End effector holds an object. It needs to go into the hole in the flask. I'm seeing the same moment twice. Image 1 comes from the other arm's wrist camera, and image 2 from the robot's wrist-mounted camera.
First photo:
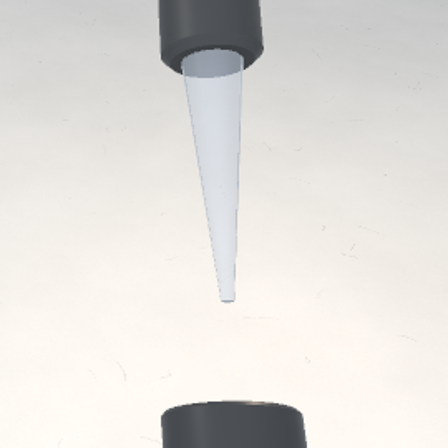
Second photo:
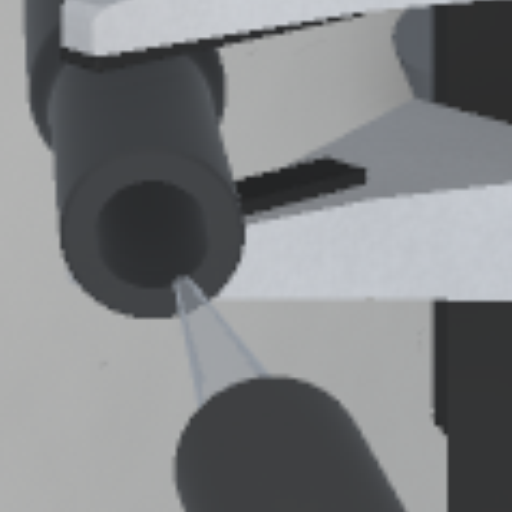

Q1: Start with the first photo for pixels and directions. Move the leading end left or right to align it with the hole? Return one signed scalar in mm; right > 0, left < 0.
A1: -1
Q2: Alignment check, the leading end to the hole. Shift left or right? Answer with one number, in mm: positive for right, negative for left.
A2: -1
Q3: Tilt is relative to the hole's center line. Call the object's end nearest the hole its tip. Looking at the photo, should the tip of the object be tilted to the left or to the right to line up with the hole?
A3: To the right.
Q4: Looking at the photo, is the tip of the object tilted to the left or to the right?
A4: To the left.
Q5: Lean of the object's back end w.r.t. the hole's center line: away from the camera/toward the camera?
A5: toward
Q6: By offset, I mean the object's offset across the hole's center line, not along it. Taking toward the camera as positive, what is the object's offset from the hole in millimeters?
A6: 1 mm
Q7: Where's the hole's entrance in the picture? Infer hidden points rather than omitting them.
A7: [229, 412]
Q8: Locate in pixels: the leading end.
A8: [227, 301]
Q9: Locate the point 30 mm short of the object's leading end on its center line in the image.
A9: [210, 39]
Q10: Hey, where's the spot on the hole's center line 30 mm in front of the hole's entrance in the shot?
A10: [201, 142]
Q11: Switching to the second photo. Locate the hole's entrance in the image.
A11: [152, 234]
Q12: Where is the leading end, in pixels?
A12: [184, 285]
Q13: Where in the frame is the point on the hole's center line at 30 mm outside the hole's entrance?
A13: [183, 413]
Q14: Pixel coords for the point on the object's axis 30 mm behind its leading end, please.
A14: [276, 480]
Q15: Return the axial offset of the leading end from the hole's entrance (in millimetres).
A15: 11 mm
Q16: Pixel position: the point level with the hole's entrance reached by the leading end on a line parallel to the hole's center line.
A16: [172, 227]
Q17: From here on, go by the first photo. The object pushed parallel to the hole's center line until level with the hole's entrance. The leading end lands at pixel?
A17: [239, 410]
